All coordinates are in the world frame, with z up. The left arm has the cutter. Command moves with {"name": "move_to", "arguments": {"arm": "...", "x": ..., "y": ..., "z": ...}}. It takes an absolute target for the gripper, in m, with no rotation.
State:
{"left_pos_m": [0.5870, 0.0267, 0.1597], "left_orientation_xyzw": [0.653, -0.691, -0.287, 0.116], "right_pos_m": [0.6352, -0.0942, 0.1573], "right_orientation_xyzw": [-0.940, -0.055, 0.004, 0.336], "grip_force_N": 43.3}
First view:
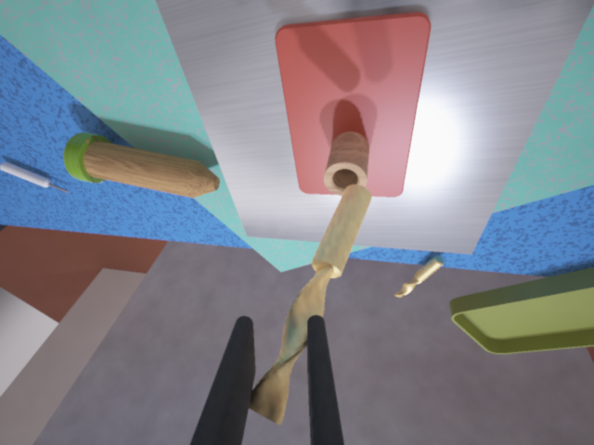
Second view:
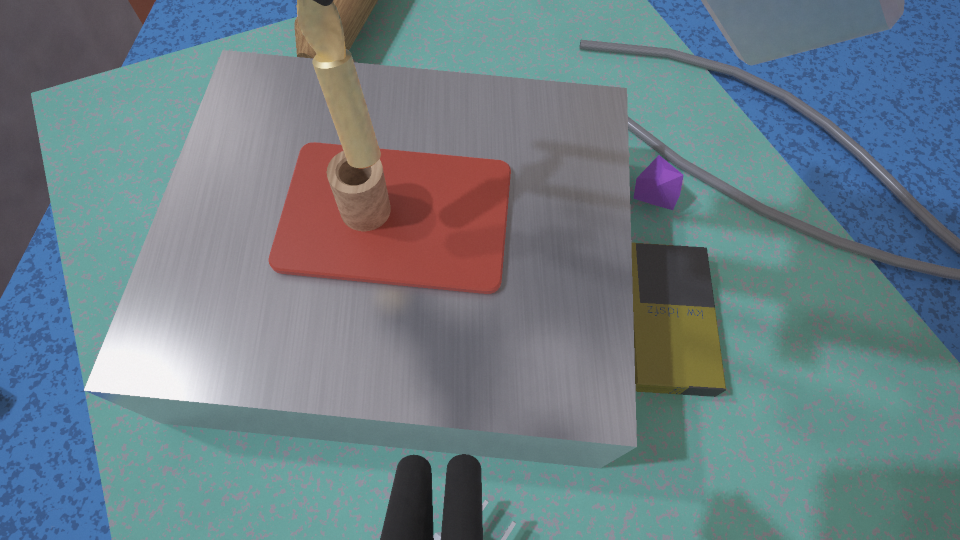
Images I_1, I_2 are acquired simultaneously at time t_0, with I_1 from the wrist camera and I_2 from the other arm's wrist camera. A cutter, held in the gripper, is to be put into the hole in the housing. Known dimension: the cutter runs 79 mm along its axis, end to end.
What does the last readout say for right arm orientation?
[-0.940, -0.055, 0.004, 0.336]
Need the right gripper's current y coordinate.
-0.0942 m
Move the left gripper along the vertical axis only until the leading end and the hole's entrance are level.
{"name": "move_to", "arguments": {"arm": "left", "x": 0.5870, "y": 0.0267, "z": 0.1432}}
